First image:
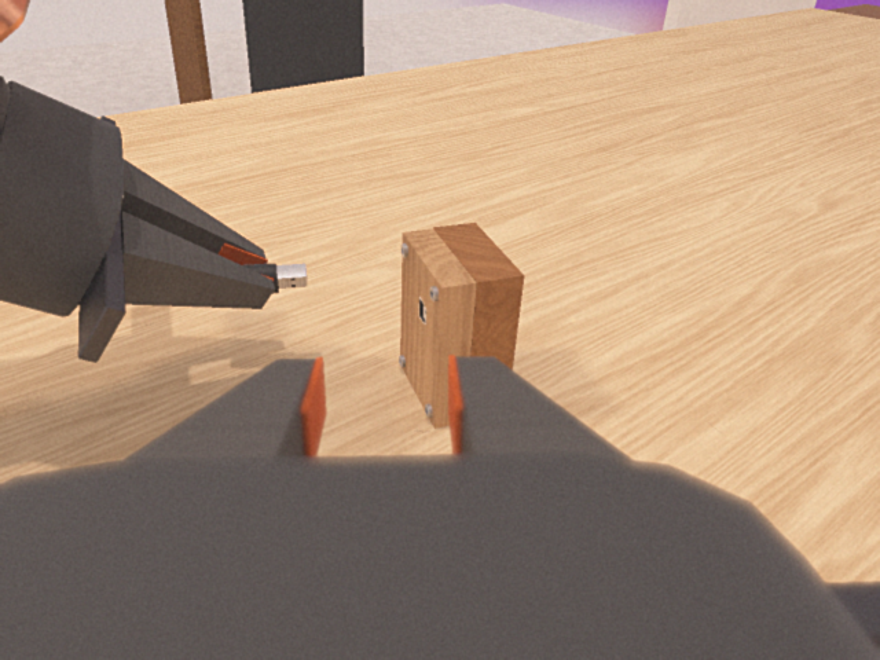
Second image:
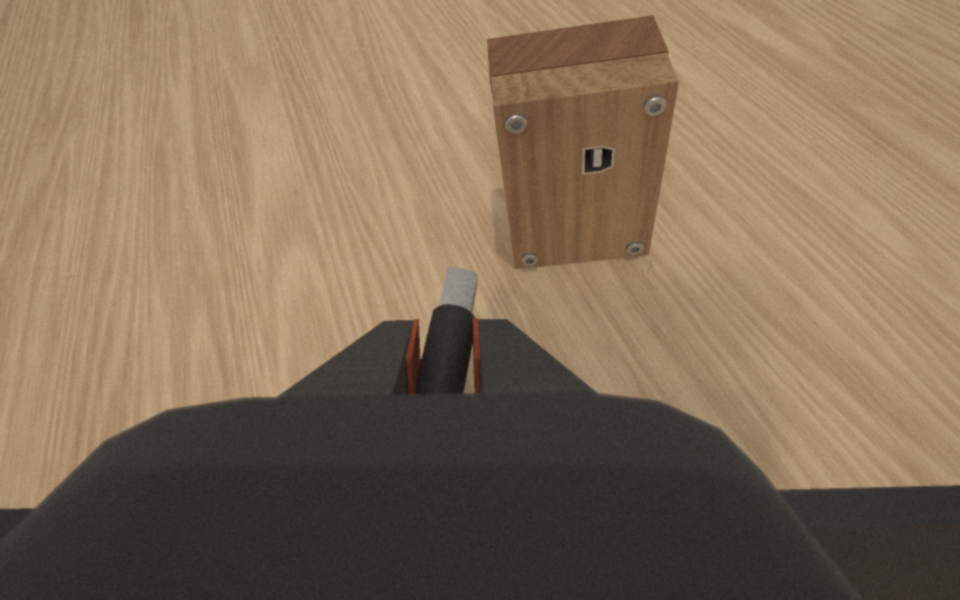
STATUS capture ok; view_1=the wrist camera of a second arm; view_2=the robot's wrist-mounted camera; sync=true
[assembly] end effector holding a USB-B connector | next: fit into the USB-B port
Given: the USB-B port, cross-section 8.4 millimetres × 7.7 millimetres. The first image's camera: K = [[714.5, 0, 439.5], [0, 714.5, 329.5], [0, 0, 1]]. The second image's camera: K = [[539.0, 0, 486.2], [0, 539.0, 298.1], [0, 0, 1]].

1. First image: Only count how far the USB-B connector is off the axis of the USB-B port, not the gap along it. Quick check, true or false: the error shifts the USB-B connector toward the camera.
False
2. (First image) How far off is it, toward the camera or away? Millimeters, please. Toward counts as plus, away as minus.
-33.0 mm
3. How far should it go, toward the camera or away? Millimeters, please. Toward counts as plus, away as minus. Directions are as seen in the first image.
+33.0 mm
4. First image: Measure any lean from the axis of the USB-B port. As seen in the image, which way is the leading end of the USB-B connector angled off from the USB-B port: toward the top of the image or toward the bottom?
bottom
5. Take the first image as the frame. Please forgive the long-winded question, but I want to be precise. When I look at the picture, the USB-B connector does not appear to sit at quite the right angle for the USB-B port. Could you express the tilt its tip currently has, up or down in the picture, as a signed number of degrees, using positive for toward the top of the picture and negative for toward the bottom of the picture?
-4°
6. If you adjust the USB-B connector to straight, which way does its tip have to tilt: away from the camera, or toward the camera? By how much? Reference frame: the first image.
Away from the camera, 10 degrees
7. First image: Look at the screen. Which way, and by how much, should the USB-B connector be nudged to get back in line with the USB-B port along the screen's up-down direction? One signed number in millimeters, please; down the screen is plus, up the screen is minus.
+20.9 mm
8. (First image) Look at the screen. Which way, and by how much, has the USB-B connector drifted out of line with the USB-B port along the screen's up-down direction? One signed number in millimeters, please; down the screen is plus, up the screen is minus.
-20.9 mm
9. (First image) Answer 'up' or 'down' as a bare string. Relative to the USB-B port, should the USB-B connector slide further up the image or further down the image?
down
